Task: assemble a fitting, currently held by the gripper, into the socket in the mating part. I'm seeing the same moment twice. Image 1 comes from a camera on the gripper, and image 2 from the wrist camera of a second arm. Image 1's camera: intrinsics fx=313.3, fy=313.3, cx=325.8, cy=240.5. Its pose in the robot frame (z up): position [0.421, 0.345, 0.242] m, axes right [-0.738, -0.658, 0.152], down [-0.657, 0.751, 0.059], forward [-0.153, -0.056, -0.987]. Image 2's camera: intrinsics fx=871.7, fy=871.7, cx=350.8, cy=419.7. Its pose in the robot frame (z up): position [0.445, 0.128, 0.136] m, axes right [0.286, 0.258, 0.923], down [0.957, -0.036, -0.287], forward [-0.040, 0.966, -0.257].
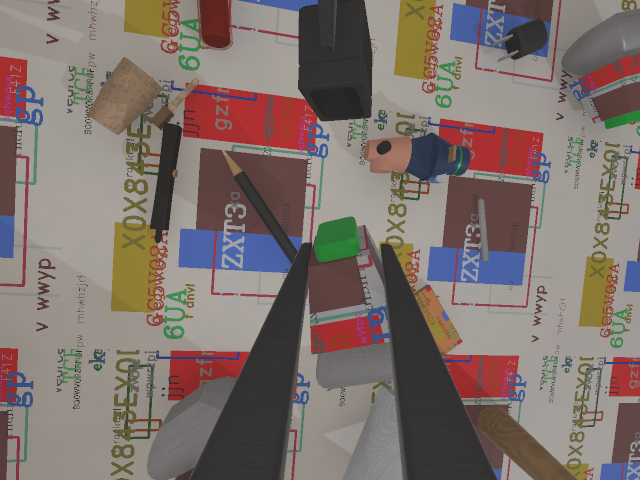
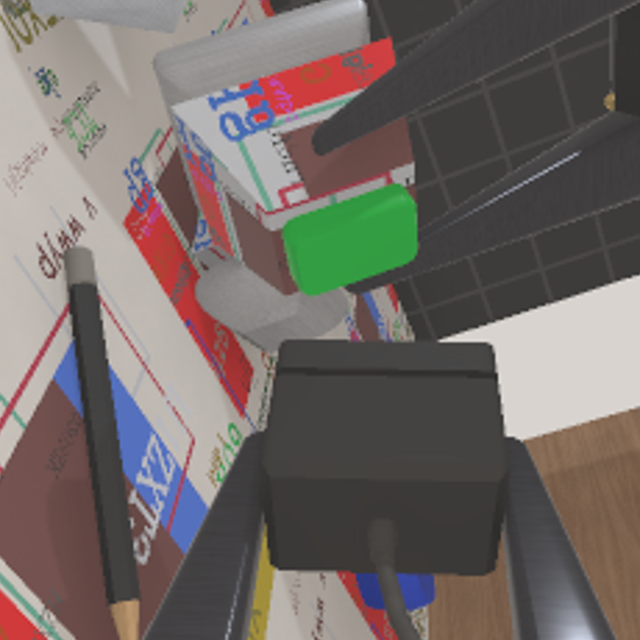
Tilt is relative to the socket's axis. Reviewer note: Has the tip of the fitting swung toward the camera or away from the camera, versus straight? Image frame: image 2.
The tip has swung 10.4° away from the camera.
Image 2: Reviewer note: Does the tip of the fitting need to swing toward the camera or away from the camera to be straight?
The tip needs to swing 10.4° toward the camera.
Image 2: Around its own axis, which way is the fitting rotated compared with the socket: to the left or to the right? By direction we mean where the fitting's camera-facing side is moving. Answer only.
left
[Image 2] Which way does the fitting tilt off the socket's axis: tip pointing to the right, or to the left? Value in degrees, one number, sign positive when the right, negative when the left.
23.9
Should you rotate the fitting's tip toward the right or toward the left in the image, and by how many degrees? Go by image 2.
Toward the left, 23.9°
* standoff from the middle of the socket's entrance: 56 mm
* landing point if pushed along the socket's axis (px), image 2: (348, 404)
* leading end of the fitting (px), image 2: (358, 251)
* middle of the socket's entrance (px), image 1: (338, 104)
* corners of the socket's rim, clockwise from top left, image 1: (306, 90), (355, 86), (364, 116), (325, 119)
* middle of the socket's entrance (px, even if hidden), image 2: (385, 396)
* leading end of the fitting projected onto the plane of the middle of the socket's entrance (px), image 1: (336, 111)
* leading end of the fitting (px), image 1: (335, 230)
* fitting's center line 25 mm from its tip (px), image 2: (322, 190)
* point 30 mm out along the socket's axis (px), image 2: (387, 305)
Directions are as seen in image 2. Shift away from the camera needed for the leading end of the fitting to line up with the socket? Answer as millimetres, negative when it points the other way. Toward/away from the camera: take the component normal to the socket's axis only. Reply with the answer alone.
-2
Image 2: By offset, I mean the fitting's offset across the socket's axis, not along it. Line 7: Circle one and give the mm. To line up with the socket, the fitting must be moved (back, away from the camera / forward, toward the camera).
Forward, toward the camera, 2 mm
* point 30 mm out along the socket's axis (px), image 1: (337, 172)
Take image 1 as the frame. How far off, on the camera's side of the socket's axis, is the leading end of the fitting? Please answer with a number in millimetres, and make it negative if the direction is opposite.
-7
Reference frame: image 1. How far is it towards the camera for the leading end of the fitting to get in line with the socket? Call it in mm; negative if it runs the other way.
7
